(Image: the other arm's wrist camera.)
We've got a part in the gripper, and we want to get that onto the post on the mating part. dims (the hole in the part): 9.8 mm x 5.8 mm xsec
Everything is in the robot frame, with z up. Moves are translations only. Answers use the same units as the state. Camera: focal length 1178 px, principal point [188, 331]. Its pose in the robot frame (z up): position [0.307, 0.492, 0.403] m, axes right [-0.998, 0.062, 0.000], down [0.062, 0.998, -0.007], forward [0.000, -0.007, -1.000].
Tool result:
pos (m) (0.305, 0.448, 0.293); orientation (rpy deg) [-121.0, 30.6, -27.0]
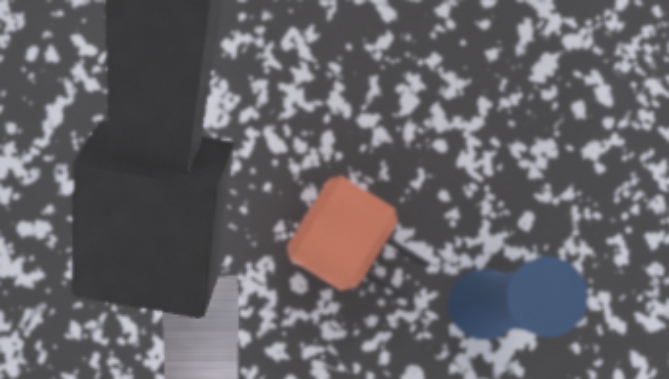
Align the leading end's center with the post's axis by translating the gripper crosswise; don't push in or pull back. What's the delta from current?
(-0.006, -0.002, -0.003)

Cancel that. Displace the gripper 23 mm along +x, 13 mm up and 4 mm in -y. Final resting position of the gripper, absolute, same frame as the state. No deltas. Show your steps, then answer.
Now at (0.305, 0.448, 0.293)
Move by (0.023, -0.004, 0.013)
x: 0.305 + 0.023 = 0.328
y: 0.448 - 0.004 = 0.444
z: 0.293 + 0.013 = 0.306
Answer: (0.328, 0.444, 0.306)

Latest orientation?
[-121.0, 30.6, -27.0]
